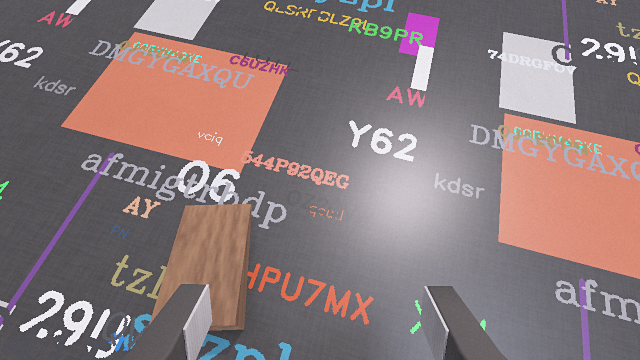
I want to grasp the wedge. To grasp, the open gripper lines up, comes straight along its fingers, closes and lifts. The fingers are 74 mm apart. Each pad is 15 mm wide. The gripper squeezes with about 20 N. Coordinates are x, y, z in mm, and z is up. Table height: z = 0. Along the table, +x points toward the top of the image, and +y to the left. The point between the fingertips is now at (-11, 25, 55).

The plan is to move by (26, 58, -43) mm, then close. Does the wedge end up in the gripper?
Yes.

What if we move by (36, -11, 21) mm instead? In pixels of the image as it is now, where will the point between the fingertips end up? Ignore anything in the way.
(347, 185)

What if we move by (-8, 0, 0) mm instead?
(316, 327)

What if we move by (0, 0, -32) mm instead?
(316, 315)

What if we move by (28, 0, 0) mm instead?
(316, 229)
